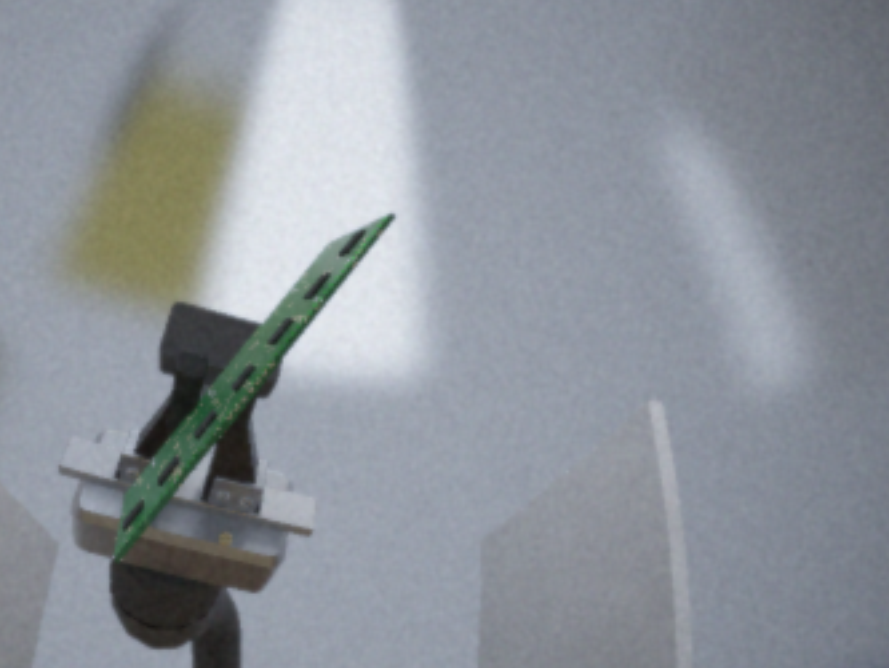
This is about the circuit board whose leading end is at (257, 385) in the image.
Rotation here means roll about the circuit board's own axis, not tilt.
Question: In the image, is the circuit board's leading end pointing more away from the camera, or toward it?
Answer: Toward
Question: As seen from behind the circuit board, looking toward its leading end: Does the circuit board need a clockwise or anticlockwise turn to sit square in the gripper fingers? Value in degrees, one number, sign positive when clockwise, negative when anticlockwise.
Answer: 24
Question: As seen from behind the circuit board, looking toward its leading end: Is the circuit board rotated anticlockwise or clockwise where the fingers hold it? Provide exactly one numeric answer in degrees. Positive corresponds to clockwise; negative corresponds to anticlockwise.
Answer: -24
